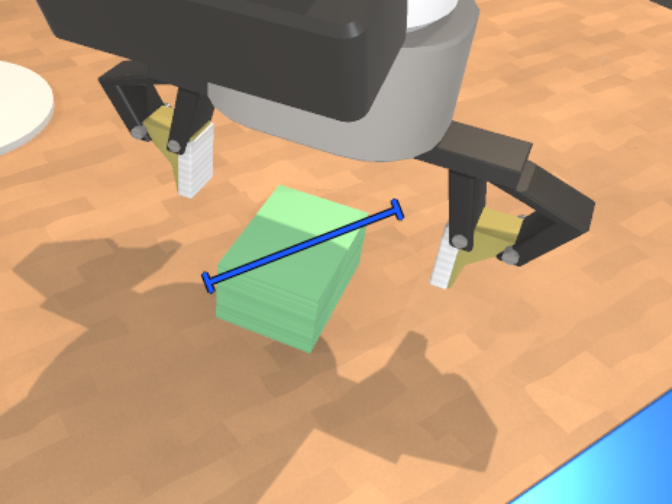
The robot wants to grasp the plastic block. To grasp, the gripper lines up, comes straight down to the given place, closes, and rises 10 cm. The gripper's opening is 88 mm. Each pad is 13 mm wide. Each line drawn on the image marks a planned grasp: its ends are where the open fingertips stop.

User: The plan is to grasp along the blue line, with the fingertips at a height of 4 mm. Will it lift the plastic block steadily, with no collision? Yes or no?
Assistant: No
